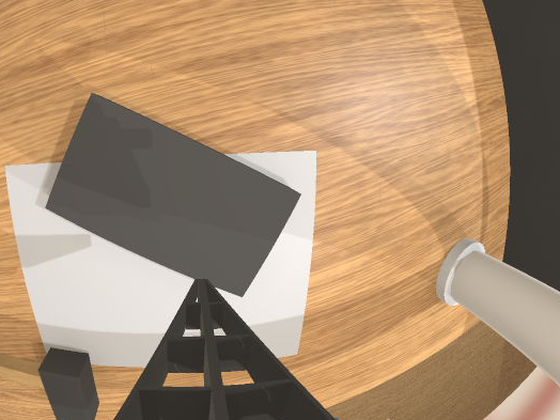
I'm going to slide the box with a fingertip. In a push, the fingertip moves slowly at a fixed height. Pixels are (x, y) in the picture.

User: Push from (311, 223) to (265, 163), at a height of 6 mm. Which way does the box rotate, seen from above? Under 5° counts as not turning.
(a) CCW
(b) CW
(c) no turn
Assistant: a
